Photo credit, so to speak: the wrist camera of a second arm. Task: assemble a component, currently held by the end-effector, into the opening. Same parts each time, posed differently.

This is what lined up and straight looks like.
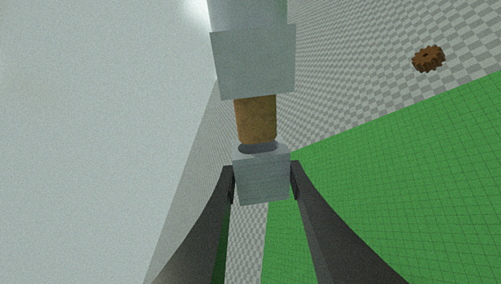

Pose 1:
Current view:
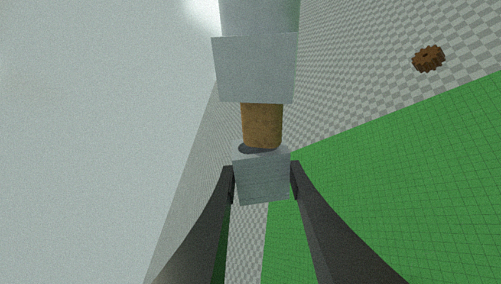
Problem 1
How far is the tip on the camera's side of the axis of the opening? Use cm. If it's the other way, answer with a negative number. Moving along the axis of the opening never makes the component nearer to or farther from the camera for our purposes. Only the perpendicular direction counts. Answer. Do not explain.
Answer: +0.12

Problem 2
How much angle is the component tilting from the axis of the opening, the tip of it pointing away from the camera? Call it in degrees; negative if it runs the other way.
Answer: +1

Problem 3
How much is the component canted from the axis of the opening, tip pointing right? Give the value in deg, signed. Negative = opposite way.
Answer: -2
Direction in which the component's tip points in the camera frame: [0.05, 0.85, 0.52]

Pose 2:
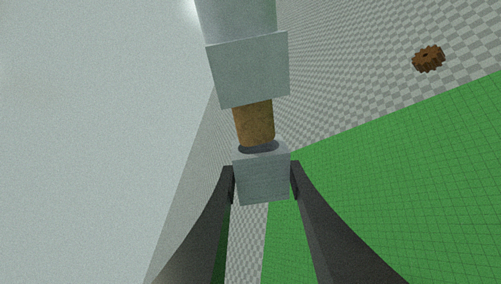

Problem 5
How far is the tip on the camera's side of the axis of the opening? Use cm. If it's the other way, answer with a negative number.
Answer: -0.23

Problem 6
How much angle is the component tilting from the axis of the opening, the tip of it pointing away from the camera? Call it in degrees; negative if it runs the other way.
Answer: +3

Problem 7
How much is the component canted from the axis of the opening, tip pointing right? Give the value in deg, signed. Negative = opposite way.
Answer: +4
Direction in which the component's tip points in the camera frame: [0.15, 0.82, 0.54]

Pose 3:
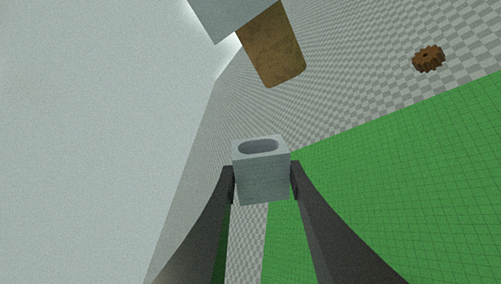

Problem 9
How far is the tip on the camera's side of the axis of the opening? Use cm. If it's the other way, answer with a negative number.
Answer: -0.20

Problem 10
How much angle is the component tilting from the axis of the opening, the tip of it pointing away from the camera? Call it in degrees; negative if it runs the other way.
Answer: +5

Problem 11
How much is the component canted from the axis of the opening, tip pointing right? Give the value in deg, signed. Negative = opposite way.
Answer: +25
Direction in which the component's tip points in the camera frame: [0.51, 0.71, 0.48]

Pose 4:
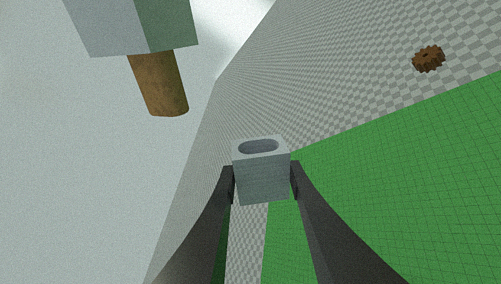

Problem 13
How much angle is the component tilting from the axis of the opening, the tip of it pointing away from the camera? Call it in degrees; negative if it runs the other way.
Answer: +1
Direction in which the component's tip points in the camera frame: [0.09, 0.85, 0.51]

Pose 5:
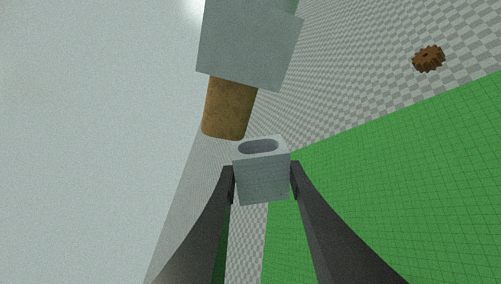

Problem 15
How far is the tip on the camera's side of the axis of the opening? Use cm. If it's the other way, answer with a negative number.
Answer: +0.64

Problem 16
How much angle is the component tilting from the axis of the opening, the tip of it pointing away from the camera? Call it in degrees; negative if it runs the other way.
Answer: -1

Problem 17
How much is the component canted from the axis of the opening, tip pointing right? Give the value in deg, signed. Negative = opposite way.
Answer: -21
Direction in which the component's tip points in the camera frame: [-0.27, 0.86, 0.44]

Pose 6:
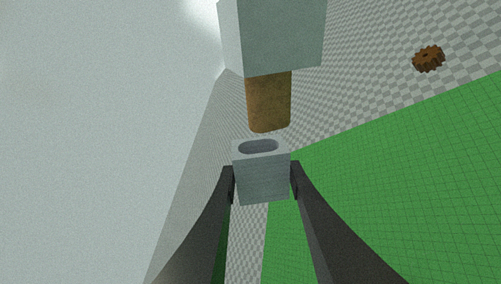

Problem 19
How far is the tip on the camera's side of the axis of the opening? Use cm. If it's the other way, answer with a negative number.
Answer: +0.46

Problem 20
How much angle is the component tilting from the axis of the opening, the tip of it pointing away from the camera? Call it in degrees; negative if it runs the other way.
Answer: 0

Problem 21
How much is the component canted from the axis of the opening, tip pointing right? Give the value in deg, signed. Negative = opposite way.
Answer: 0
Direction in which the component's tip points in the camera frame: [0.08, 0.85, 0.51]
